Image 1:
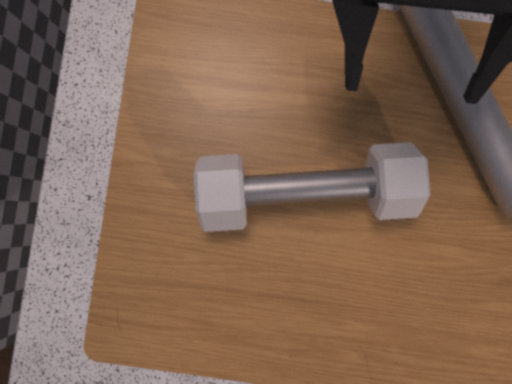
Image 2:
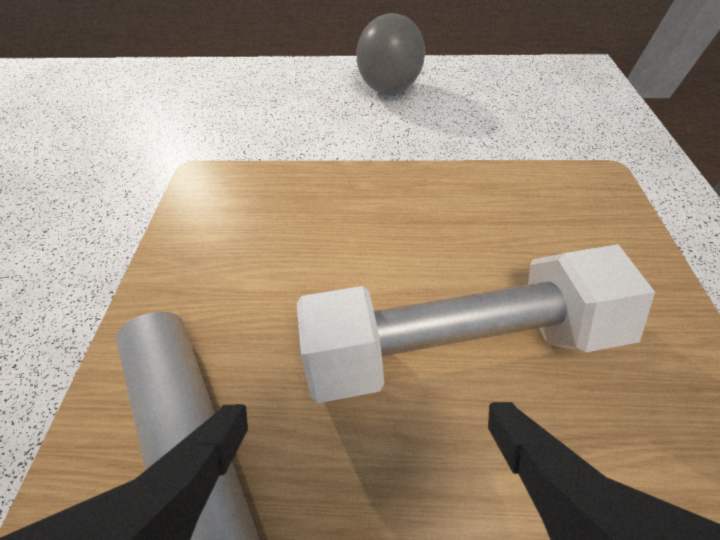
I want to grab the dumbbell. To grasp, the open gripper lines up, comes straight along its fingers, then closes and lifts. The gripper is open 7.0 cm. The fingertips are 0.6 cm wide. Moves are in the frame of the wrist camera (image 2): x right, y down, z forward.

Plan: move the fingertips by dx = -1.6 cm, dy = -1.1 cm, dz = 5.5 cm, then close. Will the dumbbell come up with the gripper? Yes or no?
No

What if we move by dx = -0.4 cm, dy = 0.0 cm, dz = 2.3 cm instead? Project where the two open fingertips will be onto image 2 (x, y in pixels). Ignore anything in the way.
(257, 389) and (453, 387)

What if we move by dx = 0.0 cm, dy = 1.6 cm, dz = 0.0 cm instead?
(247, 472) and (487, 471)
